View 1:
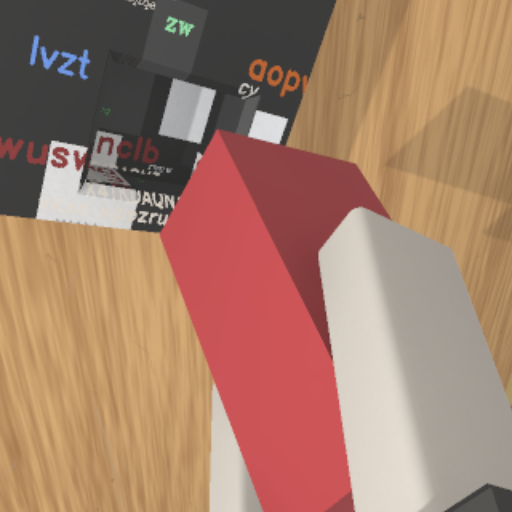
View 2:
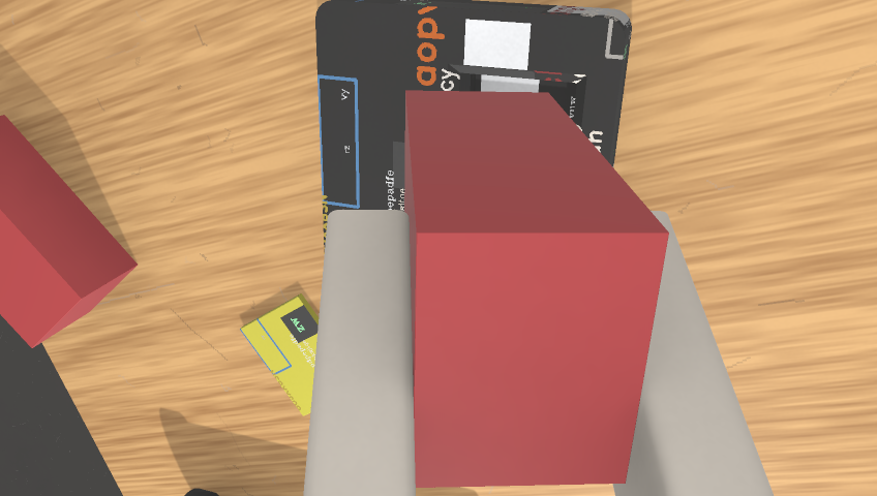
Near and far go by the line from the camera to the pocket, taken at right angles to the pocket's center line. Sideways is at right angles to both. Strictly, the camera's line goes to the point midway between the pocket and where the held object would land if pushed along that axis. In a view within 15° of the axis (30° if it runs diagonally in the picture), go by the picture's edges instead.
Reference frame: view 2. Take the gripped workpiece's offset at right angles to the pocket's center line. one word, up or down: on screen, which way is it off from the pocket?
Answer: up
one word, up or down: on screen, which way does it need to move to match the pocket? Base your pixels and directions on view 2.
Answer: down
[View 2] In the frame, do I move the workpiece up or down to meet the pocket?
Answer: down
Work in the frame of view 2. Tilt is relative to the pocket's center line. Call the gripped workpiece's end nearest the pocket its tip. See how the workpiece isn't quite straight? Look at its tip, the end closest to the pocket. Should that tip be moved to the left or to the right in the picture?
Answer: Right
